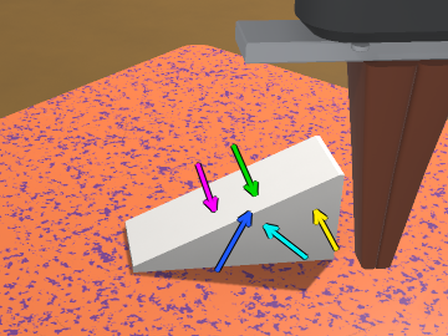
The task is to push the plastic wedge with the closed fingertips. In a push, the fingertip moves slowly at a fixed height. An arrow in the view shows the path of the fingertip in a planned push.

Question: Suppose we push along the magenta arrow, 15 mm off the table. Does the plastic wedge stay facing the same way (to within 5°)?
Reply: No.
